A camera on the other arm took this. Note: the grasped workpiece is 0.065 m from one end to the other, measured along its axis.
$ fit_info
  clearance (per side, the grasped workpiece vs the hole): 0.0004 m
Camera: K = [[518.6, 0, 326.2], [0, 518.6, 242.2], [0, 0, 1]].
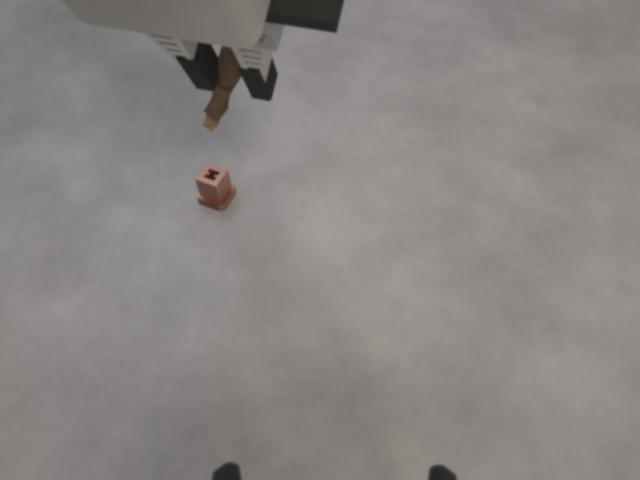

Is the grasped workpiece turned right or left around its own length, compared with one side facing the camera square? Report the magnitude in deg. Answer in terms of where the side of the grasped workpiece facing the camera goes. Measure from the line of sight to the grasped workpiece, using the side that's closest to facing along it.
Hard to tell from this view: somewhere between 37 degrees left and 6 degrees left. I'd look again from closer, or from another side.

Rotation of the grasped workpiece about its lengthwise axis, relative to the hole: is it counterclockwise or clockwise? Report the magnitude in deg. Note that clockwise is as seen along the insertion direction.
Hard to tell from this view: probably between 6 degrees clockwise and 24 degrees counterclockwise. I'd look again from closer, or from another side.

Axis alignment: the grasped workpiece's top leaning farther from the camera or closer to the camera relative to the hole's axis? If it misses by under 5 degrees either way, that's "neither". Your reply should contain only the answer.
Closer

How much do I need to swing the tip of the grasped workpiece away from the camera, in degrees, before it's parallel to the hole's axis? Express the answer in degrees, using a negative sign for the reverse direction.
-14

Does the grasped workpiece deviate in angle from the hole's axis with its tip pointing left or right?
Left

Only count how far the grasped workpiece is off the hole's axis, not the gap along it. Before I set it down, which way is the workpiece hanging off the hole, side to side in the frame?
Right

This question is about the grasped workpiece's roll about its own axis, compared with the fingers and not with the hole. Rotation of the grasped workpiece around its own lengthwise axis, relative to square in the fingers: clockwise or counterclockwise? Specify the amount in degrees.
Can't tell exactly from this view: somewhere between 28 degrees clockwise and 3 degrees counterclockwise. I'd look again from closer, or from another side.

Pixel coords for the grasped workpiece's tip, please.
(210, 125)

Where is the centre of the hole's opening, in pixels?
(211, 174)

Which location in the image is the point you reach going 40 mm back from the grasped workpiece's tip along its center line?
(230, 69)

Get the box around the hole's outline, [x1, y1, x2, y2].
[204, 169, 219, 180]

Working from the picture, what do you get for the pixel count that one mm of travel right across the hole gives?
1.9

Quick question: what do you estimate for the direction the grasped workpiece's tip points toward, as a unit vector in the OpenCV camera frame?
[-0.40, 0.42, 0.81]

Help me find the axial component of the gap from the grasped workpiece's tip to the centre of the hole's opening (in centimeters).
3.6 cm

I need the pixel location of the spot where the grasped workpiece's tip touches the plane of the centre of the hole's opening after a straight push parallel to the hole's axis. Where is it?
(221, 174)
